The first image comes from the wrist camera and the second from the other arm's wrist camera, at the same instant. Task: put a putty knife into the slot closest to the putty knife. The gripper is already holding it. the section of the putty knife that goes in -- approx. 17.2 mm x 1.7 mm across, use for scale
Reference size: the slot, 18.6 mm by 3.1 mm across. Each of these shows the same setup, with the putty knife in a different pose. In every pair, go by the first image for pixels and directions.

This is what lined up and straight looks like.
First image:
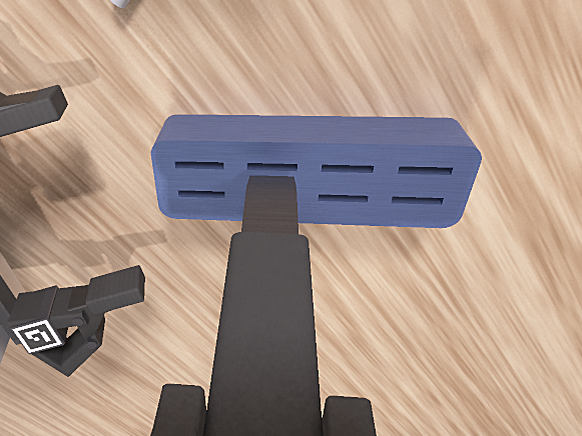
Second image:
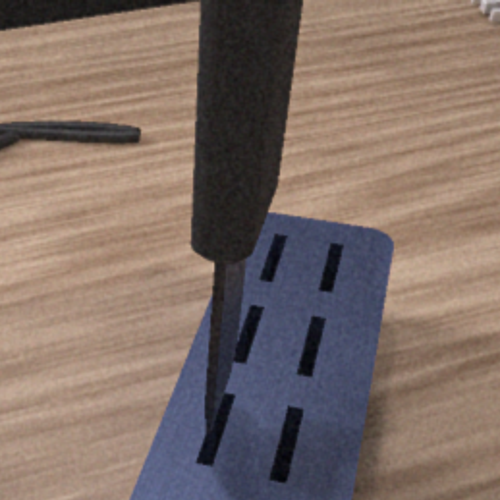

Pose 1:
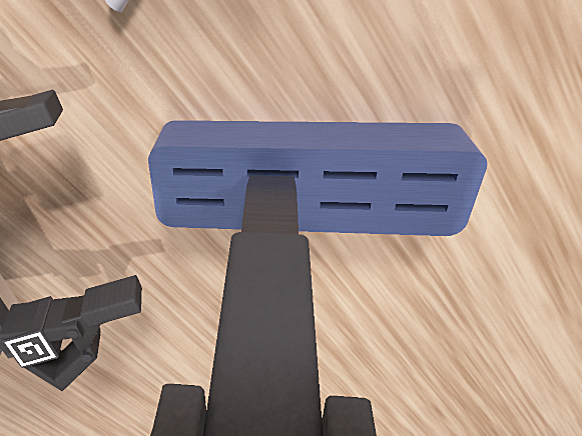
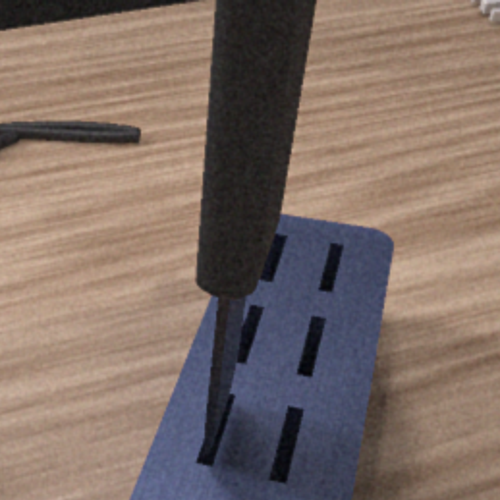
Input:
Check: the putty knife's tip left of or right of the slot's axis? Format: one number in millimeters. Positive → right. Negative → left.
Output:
0
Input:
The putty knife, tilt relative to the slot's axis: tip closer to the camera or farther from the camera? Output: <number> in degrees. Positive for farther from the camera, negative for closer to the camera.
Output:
-1.2
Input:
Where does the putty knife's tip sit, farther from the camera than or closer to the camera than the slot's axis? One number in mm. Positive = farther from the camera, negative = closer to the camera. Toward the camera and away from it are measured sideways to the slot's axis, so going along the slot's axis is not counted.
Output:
0
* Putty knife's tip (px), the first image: (271, 176)
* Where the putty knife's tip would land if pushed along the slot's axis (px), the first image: (271, 174)
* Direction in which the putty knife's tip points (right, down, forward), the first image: [0.10, -0.59, 0.80]

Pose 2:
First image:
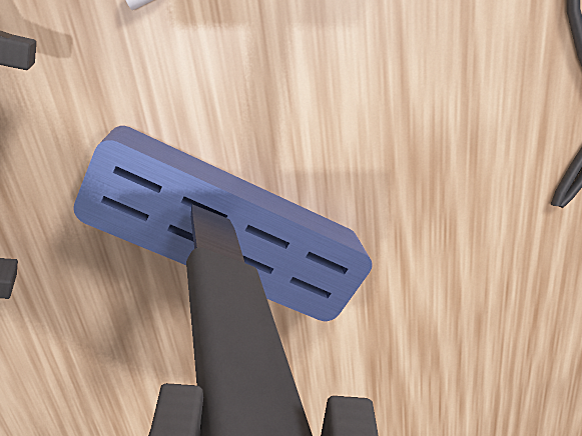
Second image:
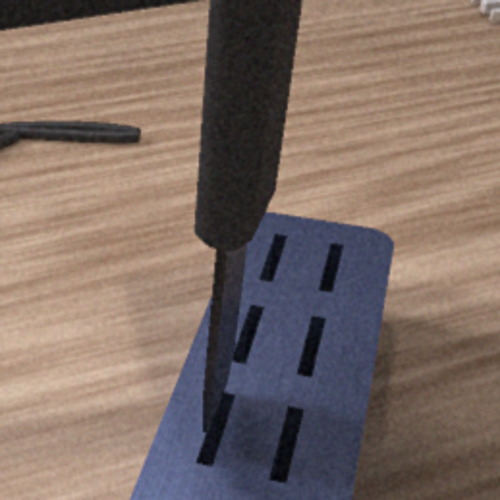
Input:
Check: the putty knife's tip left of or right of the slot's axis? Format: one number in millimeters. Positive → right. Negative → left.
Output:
3
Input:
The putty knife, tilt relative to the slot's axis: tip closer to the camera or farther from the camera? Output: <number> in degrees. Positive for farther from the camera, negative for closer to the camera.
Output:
-2.2
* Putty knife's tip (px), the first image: (210, 212)
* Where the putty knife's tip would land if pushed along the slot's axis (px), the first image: (211, 209)
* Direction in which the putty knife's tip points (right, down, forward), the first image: [-0.12, -0.45, 0.88]

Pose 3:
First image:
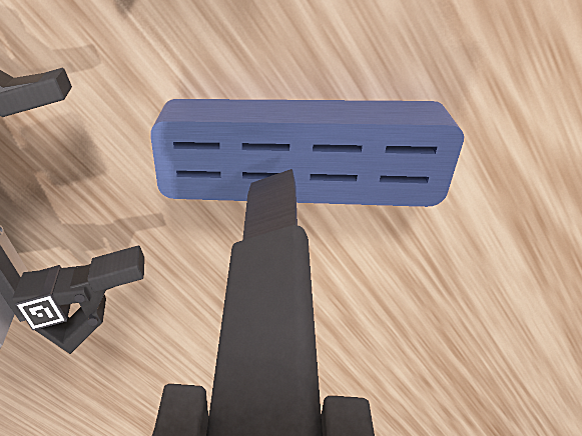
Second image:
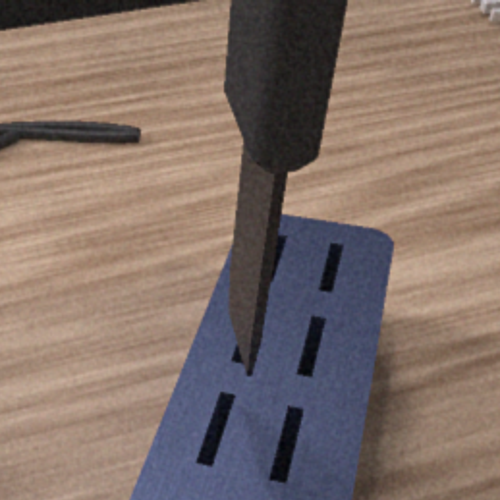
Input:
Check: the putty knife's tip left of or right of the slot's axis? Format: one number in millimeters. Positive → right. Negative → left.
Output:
3
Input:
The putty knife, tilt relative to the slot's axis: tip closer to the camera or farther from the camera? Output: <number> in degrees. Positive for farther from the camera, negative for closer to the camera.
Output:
-0.6
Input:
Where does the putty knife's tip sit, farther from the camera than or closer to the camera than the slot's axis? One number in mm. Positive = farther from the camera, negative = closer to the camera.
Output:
2
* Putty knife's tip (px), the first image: (271, 176)
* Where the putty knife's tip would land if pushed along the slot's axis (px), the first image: (272, 152)
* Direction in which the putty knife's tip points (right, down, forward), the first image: [0.10, -0.59, 0.80]
